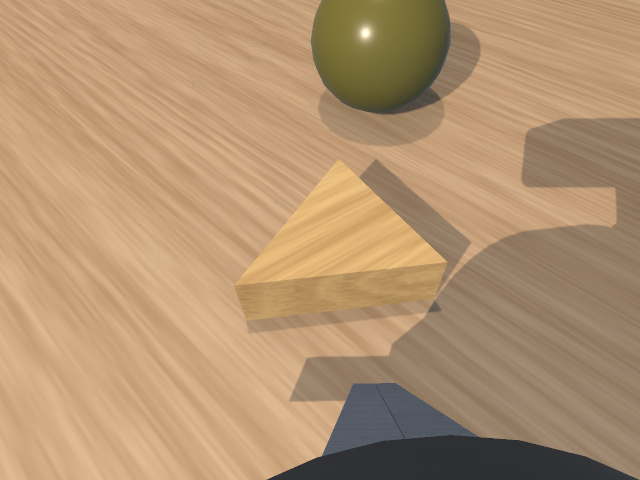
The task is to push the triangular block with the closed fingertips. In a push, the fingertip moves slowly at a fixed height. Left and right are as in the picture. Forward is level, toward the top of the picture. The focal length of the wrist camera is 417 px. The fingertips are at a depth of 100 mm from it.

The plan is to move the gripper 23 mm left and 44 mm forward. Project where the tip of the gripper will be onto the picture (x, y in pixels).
[287, 267]

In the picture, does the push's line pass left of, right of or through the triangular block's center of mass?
Left of it

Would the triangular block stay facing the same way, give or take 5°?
No
